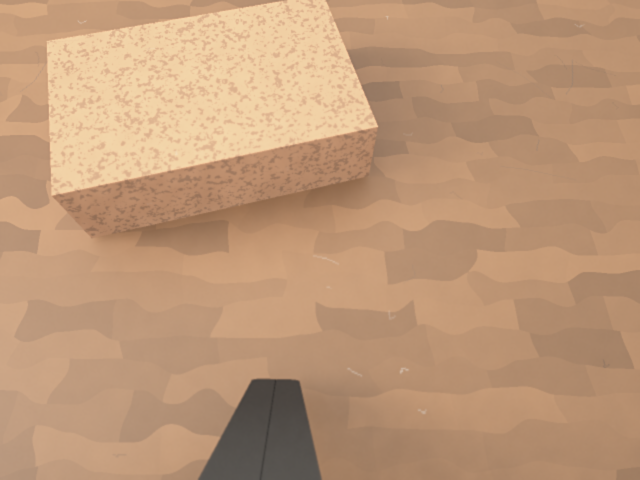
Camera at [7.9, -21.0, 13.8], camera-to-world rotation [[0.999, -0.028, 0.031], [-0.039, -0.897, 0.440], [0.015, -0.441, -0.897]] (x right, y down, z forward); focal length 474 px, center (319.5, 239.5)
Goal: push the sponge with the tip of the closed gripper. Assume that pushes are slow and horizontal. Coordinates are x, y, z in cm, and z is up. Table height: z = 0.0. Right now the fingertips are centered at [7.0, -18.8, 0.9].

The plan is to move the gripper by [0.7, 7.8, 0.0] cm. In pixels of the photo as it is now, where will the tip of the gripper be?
[298, 144]

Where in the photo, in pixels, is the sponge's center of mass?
[212, 110]

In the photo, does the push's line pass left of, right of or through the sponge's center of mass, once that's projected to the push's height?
Right of it

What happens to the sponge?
It slides, and turns counterclockwise by about 15° (seen from above).

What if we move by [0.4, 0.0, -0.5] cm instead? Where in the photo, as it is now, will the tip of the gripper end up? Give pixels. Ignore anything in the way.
[292, 387]
